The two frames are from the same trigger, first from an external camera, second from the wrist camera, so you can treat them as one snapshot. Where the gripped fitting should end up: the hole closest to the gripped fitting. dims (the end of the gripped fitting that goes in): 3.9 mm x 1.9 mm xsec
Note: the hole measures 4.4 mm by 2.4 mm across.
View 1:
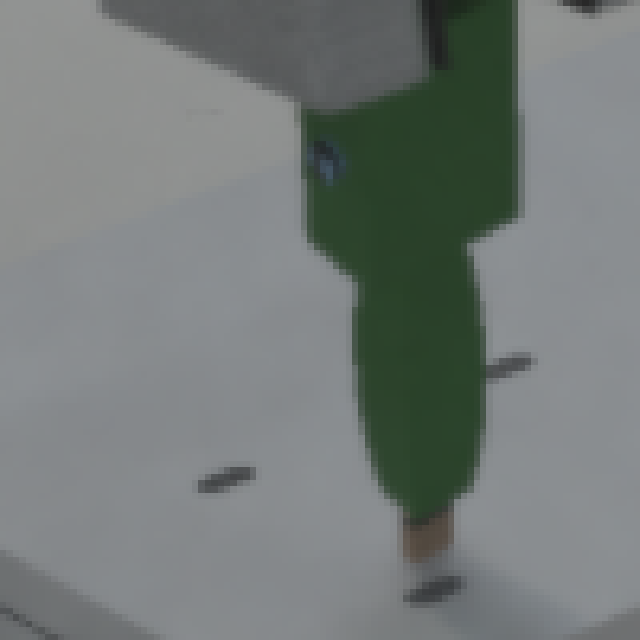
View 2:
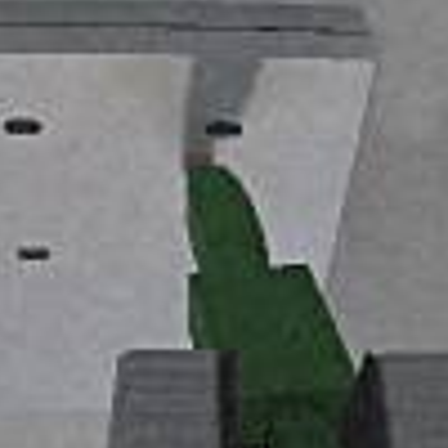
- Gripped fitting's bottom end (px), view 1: (428, 546)
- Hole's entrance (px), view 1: (435, 590)
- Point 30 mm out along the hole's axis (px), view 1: (382, 153)
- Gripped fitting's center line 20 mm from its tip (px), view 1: (418, 317)
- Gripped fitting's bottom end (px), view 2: (197, 159)
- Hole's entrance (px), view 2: (223, 129)
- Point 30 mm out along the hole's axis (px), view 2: (236, 347)
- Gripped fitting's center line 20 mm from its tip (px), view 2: (231, 253)
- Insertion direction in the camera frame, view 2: [0.01, -0.81, 0.59]
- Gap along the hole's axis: 1 mm
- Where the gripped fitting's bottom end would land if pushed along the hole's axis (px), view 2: (196, 156)
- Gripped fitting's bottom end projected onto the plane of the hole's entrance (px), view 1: (429, 554)

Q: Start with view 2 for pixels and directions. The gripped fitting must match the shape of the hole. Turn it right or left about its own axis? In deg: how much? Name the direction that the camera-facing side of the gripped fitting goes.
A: Can't tell exactly from this view: somewhere between 28.0 degrees left and 5.0 degrees right. I'd look again from closer, or from another side.

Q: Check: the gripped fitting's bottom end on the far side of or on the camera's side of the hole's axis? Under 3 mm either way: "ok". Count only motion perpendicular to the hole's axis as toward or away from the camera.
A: Far side

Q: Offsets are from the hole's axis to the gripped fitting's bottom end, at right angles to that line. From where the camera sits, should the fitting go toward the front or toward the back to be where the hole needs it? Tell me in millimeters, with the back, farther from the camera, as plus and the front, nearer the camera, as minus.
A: -4 mm

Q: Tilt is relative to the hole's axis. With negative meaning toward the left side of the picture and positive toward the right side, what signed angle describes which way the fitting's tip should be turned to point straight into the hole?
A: +9.4°

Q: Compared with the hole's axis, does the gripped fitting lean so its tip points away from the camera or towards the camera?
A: Away
